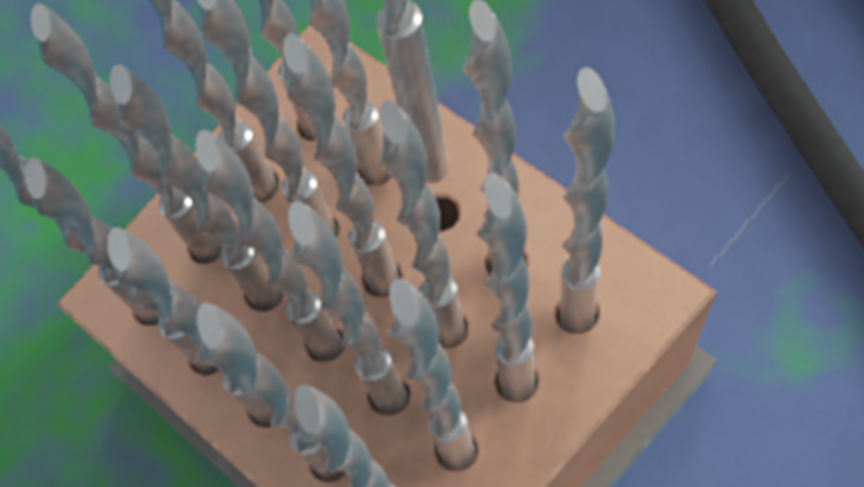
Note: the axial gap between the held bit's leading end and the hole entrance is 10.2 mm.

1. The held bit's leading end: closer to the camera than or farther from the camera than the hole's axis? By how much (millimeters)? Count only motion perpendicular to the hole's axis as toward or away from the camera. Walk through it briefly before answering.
Leading end at x=431, y=169, hole at x=439, y=212
Gap along the axis ≈ 10.2 mm
Pushed straight in, it lands at x=441, y=212
Its miss has a component of 0.2 px farther from the camera
Scale that way ≈ 7.34 px/mm
Offset = 0.2 / 7.34 = 0.0 mm
=> 0.0 mm
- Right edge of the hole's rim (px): x=458, y=207
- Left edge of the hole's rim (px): x=421, y=217
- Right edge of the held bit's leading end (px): x=445, y=165
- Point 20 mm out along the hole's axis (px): x=419, y=121
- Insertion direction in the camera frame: [0.21, 0.22, 0.95]
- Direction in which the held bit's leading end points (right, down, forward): [0.21, 0.22, 0.95]
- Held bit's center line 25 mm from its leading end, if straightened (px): x=399, y=25
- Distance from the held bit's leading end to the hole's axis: 0.2 mm
